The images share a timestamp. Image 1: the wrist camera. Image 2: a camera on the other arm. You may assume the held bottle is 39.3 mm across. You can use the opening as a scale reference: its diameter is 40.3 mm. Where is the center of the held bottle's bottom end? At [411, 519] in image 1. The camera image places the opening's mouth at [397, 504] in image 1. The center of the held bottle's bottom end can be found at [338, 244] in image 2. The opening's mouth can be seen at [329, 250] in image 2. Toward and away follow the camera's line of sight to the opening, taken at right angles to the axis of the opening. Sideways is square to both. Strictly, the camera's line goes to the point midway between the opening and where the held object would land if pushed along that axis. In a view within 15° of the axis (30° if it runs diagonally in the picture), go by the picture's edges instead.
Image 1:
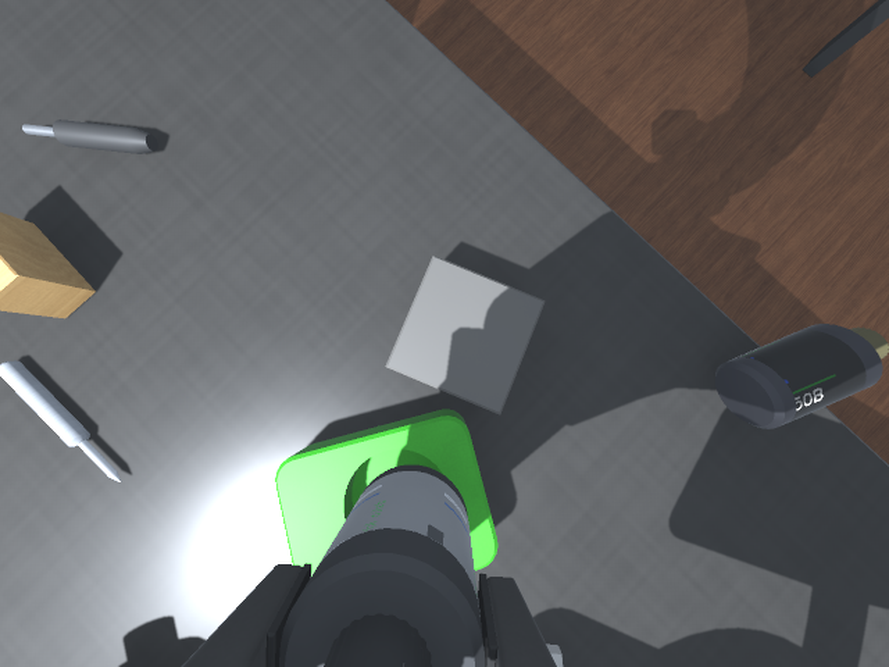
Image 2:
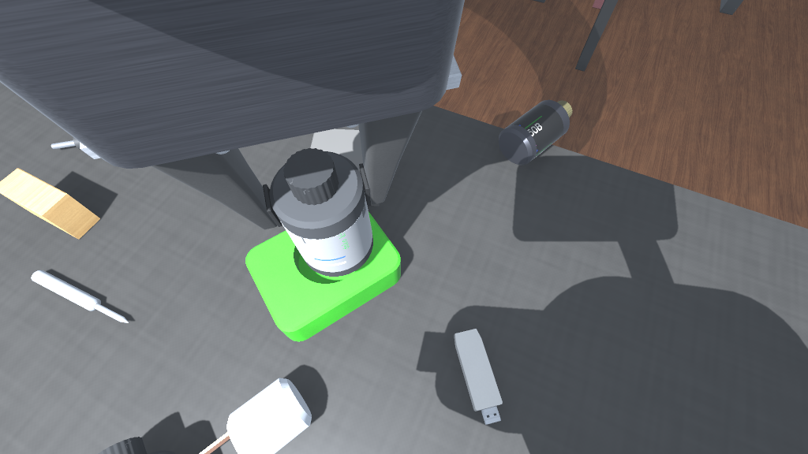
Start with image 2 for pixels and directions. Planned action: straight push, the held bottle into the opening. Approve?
Not yet. Shift the held bottle 6 mm left and 3 mm away from the camera. Then push it straight in.
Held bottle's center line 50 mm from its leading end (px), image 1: [387, 633]
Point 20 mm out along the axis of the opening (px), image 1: [389, 529]
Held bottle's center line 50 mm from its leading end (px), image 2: [319, 195]
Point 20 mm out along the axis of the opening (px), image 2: [322, 233]
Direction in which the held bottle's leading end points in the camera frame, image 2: [0.01, 0.47, 0.88]
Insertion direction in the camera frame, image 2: [0.01, 0.50, 0.87]
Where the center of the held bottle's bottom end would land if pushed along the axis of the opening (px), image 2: [340, 250]
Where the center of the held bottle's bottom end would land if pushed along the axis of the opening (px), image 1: [413, 510]
